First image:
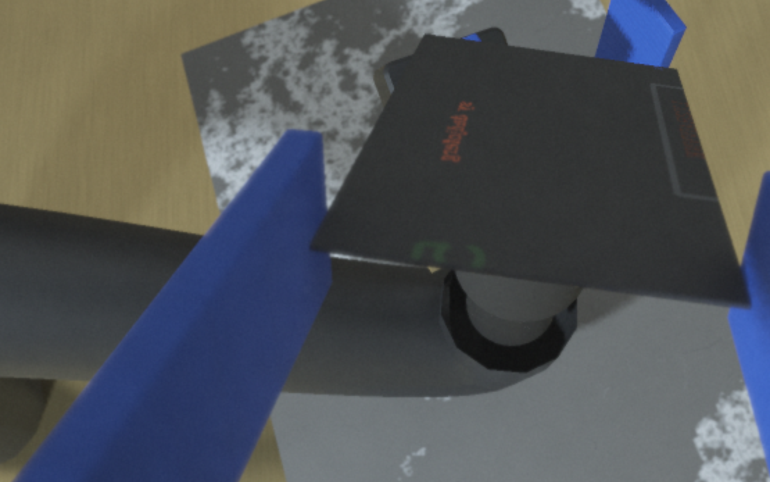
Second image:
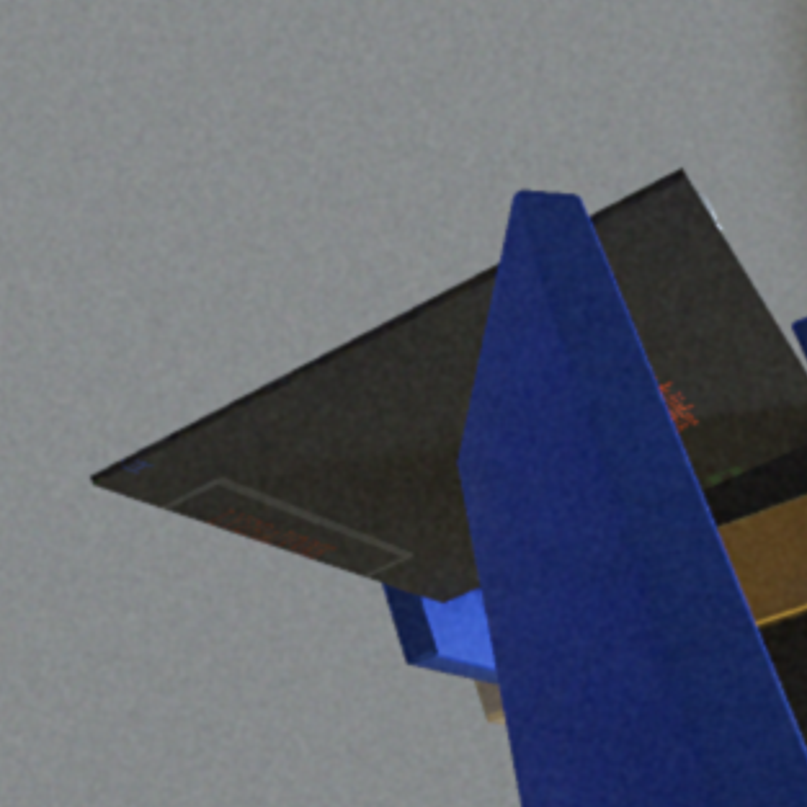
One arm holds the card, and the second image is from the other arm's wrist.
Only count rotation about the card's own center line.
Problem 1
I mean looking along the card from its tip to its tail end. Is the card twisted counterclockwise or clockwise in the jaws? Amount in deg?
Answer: counterclockwise, 3 degrees
